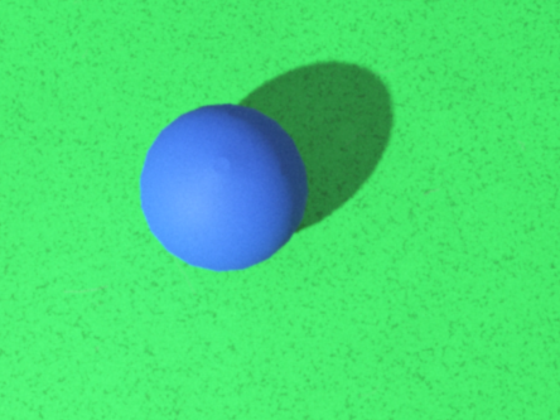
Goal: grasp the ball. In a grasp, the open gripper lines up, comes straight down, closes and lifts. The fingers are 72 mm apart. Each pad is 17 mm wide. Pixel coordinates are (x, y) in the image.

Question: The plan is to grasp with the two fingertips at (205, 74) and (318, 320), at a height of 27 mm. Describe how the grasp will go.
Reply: It's held firmly, and lifts cleanly.
